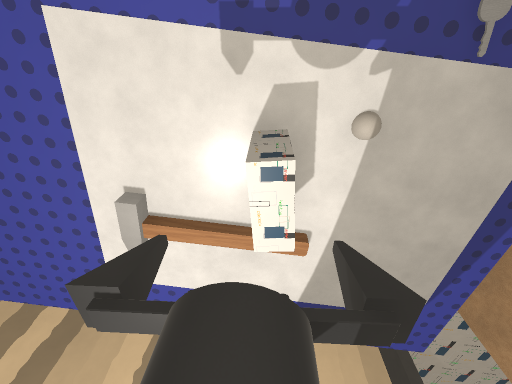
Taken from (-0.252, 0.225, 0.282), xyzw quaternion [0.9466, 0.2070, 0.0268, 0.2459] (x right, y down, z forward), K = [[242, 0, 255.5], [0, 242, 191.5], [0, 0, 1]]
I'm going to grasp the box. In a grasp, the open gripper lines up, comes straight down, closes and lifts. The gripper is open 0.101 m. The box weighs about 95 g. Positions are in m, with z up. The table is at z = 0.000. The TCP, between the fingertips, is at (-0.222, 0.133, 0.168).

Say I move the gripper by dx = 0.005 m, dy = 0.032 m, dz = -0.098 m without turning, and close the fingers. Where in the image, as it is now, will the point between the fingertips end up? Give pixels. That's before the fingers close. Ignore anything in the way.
(276, 148)

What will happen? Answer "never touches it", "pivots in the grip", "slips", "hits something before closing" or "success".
success
